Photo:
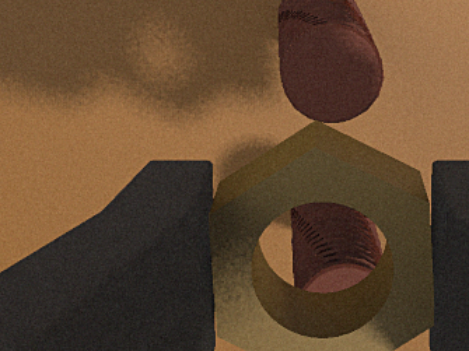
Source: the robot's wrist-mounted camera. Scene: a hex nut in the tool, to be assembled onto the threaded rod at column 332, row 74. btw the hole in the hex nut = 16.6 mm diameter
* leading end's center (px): (322, 231)
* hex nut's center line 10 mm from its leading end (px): (322, 259)
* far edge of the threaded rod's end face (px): (340, 120)
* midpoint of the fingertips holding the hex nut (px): (322, 256)
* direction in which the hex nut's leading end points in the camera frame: [0.00, -0.14, 0.99]
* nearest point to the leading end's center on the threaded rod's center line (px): (344, 122)
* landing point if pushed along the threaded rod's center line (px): (314, 167)
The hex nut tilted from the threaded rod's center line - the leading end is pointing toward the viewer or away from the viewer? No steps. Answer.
away
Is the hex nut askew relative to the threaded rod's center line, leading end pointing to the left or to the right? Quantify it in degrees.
3° right
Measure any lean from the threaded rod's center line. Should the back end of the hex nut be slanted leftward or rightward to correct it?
It should be slanted rightward.
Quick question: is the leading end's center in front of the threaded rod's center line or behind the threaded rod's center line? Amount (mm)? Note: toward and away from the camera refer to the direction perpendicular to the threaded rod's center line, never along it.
13.8 mm behind
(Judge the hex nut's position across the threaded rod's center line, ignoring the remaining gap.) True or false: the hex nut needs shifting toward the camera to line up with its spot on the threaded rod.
True
